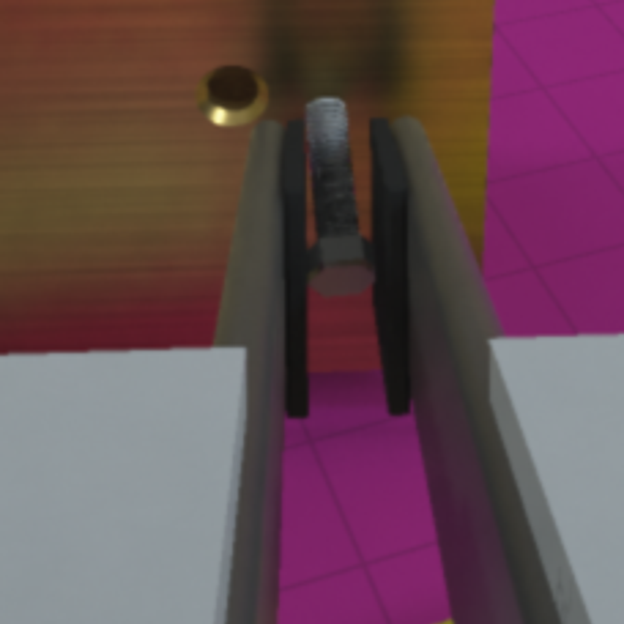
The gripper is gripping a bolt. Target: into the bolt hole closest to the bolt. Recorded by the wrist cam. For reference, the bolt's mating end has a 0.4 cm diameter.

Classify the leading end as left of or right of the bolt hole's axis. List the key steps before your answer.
Leading end at (324, 108), bolt hole at (231, 95)
Gap along the axis ≈ 0.8 mm
Pushed straight in, it lands at (324, 103)
Its miss has a component of 92.9 px right
Scale that way ≈ 10.64 px/mm
Offset = 92.9 / 10.64 = 8.7 mm
So: Right
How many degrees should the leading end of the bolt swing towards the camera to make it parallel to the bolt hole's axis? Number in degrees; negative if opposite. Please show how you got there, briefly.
If it were straight, the bolt would be seen about 36° from end-on
It's seen about 58° from end-on
Its tail end leans 58 - 36 = 22° away from the camera, so its leading end points towards the camera
So: -22
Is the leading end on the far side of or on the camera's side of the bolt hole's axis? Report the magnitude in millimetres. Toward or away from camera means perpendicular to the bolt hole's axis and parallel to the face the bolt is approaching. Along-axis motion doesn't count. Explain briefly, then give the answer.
Leading end at (324, 108), bolt hole at (231, 95)
Gap along the axis ≈ 0.8 mm
Pushed straight in, it lands at (324, 103)
Its miss has a component of 7.7 px away from the camera
Scale that way ≈ 8.73 px/mm
Offset = 7.7 / 8.73 = 0.9 mm
So: 0.9 mm to the far side
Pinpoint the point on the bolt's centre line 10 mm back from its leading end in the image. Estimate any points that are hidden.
(334, 202)
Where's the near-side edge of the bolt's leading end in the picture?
(326, 97)
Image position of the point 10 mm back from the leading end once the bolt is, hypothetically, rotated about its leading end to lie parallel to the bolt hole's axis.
(326, 175)
